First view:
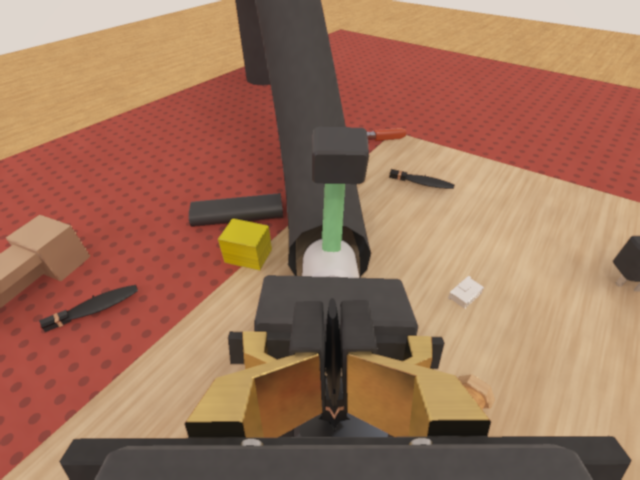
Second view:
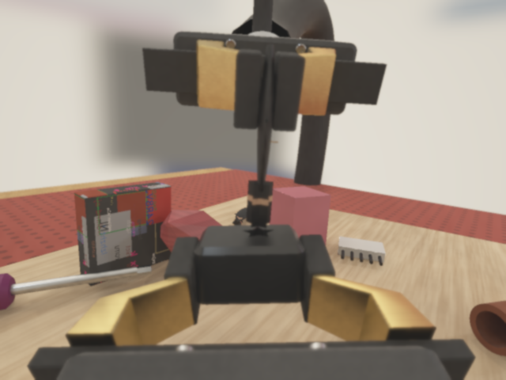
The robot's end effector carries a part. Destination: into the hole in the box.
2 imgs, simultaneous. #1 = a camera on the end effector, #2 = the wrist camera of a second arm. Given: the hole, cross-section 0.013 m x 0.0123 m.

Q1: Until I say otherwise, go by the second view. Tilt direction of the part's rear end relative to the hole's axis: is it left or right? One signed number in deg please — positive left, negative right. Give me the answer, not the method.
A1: -4
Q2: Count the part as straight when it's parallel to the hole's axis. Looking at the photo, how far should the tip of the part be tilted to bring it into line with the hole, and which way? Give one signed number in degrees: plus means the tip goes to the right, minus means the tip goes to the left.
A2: 4°
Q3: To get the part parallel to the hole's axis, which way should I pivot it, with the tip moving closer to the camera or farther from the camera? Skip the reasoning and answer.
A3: closer
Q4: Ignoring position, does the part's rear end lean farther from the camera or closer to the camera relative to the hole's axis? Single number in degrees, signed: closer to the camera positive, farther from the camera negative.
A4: 5
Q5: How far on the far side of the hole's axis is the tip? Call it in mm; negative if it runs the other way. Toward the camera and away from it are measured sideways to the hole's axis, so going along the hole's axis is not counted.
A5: 2.1
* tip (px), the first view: (334, 416)
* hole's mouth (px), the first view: (333, 413)
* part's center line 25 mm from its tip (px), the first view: (333, 384)
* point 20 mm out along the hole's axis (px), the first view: (337, 393)
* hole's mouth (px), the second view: (258, 231)
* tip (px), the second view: (258, 223)
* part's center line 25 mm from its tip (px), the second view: (262, 165)
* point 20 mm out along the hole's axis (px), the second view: (257, 184)
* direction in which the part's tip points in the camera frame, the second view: [-0.05, 0.96, 0.27]
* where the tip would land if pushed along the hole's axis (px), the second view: (258, 230)
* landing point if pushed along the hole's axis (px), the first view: (333, 418)
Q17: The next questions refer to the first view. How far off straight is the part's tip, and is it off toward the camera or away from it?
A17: 4°, toward the camera
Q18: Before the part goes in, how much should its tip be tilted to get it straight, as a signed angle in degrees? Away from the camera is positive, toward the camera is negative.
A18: +4°
